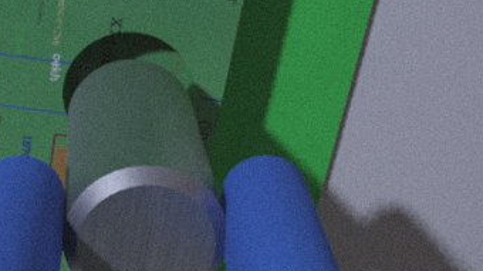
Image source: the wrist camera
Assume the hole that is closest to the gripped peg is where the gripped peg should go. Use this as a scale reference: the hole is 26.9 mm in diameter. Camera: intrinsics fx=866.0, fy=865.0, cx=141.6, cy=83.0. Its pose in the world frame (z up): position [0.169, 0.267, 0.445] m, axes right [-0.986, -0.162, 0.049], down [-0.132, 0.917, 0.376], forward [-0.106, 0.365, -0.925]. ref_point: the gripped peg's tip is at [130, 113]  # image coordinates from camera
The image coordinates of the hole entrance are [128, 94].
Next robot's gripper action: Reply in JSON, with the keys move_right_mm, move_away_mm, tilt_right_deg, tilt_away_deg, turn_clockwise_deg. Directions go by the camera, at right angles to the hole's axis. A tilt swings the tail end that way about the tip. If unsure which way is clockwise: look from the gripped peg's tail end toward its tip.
{"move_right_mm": 0.0, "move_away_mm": -0.2, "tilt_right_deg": -1, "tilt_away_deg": 1, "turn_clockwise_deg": 0}
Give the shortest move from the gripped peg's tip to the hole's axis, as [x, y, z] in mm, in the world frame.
[0.0, -0.2, 0.0]
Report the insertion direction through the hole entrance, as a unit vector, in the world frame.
[0.00, 0.00, -1.00]
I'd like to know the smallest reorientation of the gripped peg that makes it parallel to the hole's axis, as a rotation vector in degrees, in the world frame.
[-1, 1, 0]
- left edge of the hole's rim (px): [62, 100]
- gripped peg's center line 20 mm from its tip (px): [135, 159]
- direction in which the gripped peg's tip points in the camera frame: [-0.06, -0.36, 0.93]
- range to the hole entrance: 17.6 cm
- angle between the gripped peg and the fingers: 4°
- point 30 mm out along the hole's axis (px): [134, 161]
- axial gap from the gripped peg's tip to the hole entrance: 9.3 mm
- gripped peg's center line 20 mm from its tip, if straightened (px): [134, 161]
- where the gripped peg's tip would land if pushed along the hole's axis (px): [128, 95]
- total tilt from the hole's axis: 1°
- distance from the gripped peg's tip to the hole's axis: 0.2 mm
